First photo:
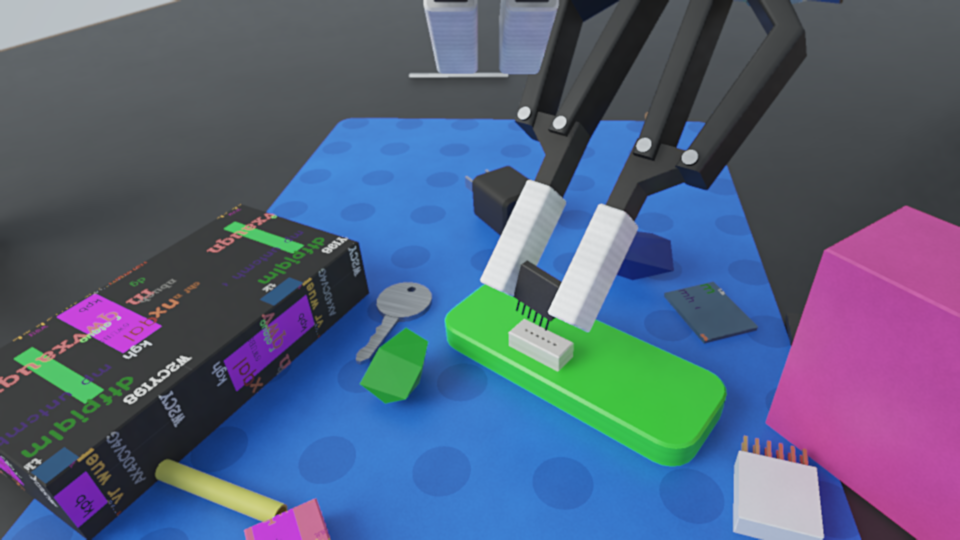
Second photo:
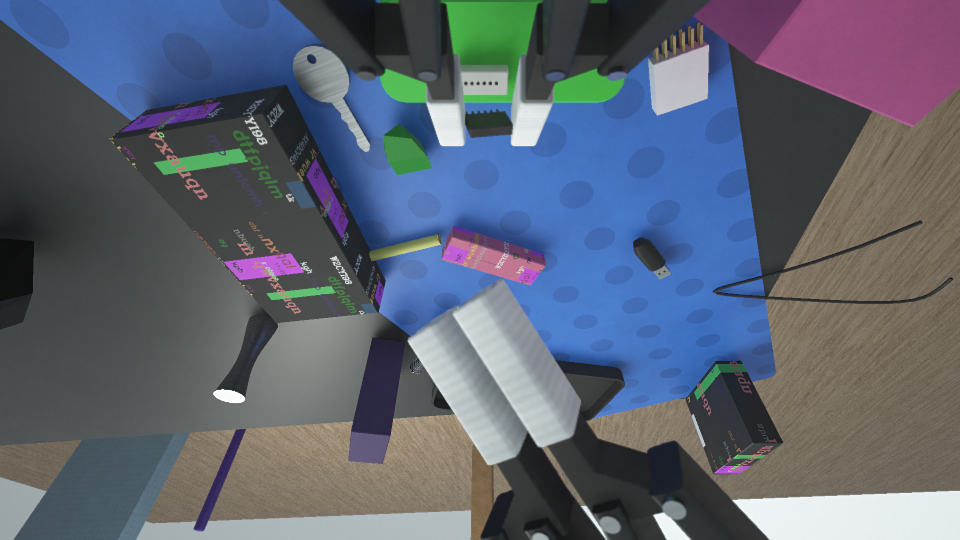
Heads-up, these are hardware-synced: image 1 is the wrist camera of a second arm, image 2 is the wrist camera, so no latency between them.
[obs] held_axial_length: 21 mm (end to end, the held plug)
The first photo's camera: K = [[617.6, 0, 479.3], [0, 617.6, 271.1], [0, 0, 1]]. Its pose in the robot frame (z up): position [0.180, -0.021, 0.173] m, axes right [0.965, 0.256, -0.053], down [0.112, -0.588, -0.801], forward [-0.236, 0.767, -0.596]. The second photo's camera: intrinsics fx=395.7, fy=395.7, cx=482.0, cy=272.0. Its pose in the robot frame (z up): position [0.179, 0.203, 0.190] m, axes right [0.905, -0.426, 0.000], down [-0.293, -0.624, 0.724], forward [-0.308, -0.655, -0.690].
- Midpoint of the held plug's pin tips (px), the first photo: [531, 320]
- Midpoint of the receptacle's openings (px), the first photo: [540, 337]
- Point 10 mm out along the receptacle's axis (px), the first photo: [540, 316]
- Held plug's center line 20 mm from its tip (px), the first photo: [542, 276]
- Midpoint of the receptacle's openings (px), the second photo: [481, 83]
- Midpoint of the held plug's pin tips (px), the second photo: [481, 111]
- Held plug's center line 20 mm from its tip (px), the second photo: [491, 130]
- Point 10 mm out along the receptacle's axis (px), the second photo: [481, 93]
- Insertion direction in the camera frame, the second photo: [0.00, -0.72, 0.69]
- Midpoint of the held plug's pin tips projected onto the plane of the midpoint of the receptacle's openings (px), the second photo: [481, 98]
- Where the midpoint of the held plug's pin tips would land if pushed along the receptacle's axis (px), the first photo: [531, 346]
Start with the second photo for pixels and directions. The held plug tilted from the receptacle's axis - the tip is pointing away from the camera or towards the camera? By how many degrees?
Away, 5°
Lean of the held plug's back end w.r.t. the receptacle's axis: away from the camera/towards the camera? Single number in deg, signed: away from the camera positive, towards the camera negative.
-5
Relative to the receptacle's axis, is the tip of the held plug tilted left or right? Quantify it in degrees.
Left, 11°
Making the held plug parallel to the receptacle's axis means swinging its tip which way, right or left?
Right
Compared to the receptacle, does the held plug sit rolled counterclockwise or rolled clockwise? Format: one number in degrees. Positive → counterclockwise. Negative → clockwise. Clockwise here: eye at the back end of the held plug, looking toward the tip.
0
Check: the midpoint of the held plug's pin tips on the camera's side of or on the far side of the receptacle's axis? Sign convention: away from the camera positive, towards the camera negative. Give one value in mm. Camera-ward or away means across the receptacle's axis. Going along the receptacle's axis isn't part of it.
6
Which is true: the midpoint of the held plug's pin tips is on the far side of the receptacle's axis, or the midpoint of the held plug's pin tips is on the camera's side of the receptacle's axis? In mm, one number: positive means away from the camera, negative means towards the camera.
6
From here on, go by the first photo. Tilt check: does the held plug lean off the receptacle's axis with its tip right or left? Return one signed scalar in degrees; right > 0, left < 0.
-11
